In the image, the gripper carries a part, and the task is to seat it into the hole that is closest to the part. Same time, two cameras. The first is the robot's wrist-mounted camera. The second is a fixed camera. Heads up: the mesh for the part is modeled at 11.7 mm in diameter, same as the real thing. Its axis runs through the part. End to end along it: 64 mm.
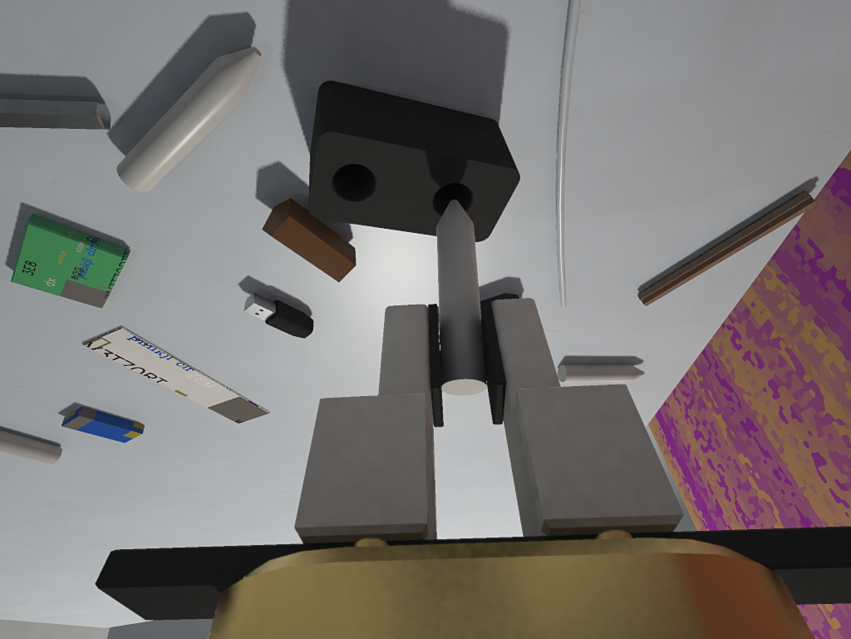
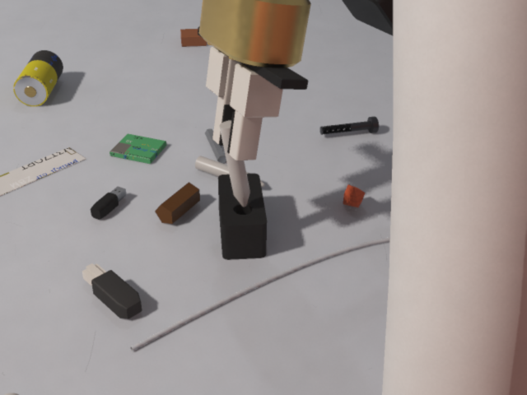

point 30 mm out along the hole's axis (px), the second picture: (243, 173)
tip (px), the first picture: (453, 202)
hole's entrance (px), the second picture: (243, 208)
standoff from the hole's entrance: 2.5 mm
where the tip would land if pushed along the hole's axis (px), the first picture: (452, 198)
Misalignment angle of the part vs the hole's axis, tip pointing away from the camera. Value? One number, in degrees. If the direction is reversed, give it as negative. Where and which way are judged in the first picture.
-5
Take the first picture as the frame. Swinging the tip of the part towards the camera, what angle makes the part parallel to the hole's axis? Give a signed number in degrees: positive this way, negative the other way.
-5
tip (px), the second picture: (244, 205)
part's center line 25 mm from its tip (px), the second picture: (238, 175)
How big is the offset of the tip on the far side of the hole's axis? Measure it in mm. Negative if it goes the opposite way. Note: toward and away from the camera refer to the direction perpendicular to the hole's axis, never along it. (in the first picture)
-1.0
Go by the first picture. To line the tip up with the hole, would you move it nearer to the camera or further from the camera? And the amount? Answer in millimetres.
1.0 mm further
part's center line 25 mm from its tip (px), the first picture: (457, 264)
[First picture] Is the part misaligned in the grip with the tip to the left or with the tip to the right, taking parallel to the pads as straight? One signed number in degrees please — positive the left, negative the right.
-1
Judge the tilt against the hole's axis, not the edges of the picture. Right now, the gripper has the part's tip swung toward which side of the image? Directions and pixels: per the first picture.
Right
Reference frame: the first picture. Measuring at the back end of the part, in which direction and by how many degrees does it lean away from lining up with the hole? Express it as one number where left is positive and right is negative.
+9°
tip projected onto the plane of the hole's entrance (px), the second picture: (244, 208)
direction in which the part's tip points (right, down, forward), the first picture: [0.00, -0.87, 0.50]
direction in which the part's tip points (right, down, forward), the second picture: [0.15, 0.84, 0.51]
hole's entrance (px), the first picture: (452, 200)
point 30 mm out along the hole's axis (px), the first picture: (470, 265)
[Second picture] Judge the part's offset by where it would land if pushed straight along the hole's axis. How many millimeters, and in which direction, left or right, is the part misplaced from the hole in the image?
0.9 mm, right
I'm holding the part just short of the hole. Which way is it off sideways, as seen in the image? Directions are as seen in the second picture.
Right.
